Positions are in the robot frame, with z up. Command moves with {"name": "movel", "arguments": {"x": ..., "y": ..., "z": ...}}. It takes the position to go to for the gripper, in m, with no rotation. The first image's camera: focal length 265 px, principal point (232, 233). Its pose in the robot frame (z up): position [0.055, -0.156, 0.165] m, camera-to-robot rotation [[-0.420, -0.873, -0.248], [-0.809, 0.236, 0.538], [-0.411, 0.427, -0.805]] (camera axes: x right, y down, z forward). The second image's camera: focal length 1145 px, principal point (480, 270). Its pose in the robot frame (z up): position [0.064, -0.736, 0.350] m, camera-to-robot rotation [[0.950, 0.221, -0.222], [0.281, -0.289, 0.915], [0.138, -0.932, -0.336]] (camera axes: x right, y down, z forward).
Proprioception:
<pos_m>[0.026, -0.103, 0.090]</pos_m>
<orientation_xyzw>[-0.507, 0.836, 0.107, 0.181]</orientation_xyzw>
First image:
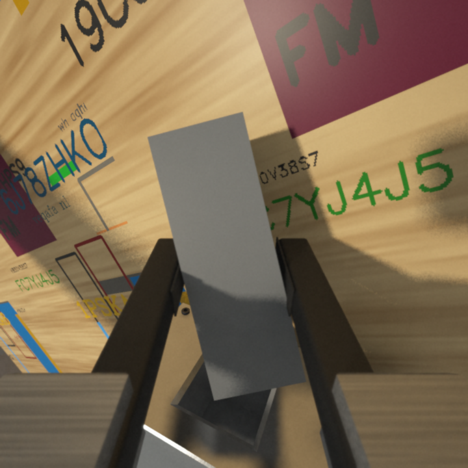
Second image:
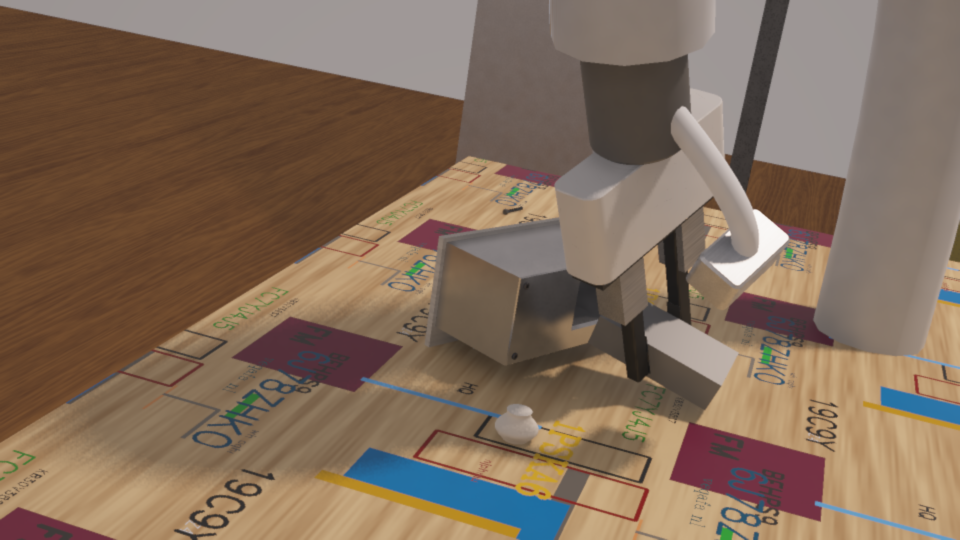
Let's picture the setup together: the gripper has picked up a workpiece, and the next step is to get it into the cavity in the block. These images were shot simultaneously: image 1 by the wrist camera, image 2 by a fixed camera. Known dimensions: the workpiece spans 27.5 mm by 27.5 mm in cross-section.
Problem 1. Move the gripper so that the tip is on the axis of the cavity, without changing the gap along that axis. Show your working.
Now at [0.026, -0.103, 0.090]
Move by [0.005, 0.008, 0.001]
x: 0.026 + 0.005 = 0.031
y: -0.103 + 0.008 = -0.095
z: 0.090 + 0.001 = 0.091
Final answer: {"name": "movel", "arguments": {"x": 0.031, "y": -0.095, "z": 0.091}}
